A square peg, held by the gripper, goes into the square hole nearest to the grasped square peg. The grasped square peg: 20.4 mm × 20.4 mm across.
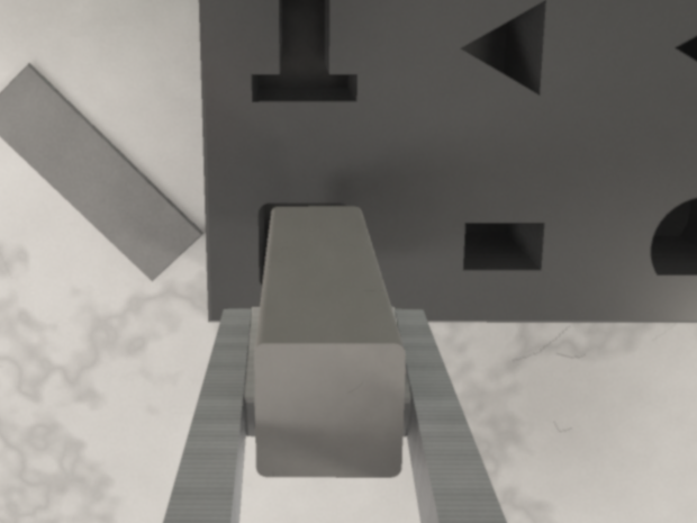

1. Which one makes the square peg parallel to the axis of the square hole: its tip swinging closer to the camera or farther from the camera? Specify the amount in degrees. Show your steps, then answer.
If it were straight, the square peg would be seen about 22° from end-on
It's seen about 22° from end-on
Its back end leans 22 - 22 = 0°
So: 0°

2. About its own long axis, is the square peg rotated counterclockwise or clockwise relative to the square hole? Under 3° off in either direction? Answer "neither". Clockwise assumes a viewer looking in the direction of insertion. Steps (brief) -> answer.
Across its tip, its midline runs from (271, 249) to (361, 249)
Matched to the square hole, that would run from (271, 249) to (361, 249)
So it's rolled about 0°
So: neither

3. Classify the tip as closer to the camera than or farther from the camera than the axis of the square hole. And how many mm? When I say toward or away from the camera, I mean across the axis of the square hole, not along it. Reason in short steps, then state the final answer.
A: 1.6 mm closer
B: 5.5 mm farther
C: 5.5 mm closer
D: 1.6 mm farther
Tip at (316, 249), square hole at (304, 246)
Gap along the axis ≈ 16.0 mm
Pushed straight in, it lands at (314, 225)
Its miss has a component of 20.5 px closer to the camera
Scale that way ≈ 3.76 px/mm
Offset = 20.5 / 3.76 = 5.5 mm
So: C
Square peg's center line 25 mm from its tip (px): (320, 298)
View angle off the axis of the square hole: 21°
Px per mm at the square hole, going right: 3.9
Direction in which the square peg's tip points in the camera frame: [0.01, -0.18, 0.98]
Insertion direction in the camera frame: [0.01, -0.18, 0.98]
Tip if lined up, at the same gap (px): (305, 272)
